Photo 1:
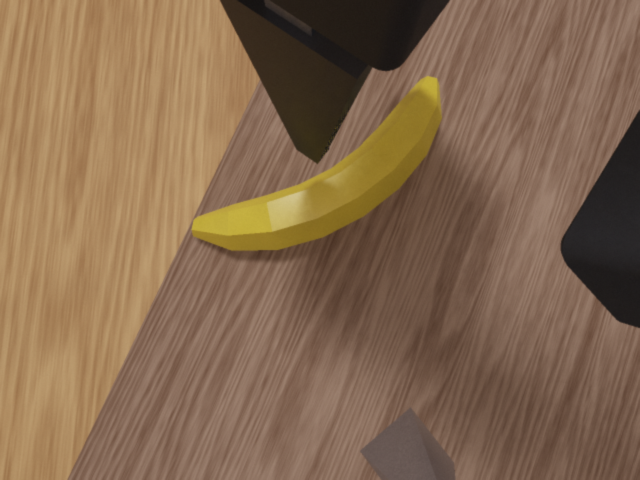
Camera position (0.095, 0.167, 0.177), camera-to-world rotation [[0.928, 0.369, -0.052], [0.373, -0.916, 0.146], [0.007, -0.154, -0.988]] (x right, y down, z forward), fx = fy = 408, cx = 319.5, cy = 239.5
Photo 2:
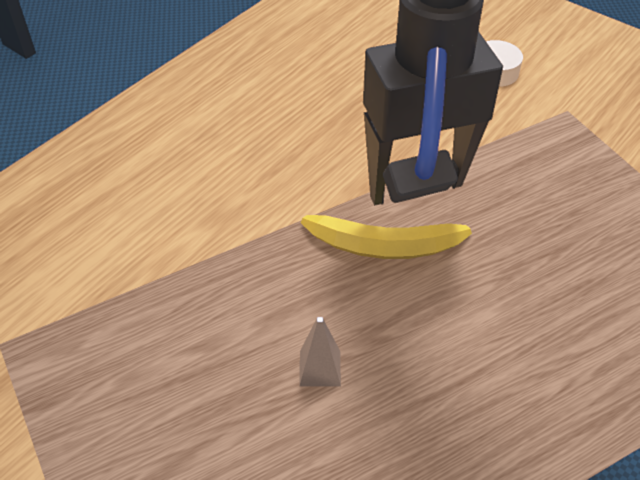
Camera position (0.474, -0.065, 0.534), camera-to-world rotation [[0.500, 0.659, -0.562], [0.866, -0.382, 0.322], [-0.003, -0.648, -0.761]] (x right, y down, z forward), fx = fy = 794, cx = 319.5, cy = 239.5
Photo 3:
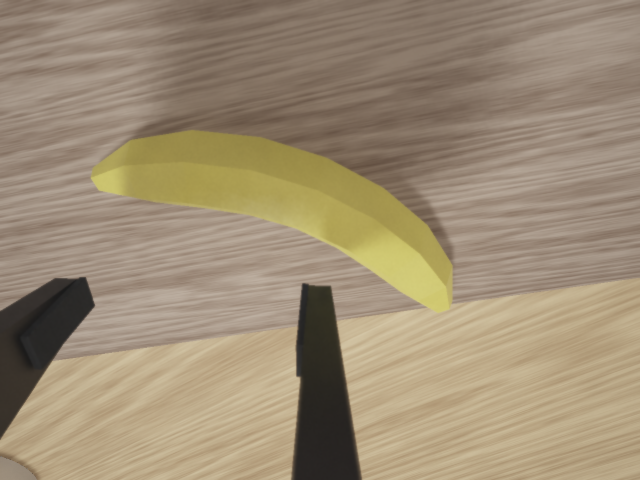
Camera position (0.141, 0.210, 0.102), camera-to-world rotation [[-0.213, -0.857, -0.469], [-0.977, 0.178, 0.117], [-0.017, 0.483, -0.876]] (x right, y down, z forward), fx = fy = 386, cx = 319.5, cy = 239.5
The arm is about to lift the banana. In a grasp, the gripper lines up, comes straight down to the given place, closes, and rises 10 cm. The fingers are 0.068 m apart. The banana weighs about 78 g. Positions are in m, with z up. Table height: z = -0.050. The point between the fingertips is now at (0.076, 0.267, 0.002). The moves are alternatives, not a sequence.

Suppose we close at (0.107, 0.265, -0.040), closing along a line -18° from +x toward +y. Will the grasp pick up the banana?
Yes

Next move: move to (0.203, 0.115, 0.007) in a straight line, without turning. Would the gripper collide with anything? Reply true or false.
true

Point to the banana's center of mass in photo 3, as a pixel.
(303, 209)
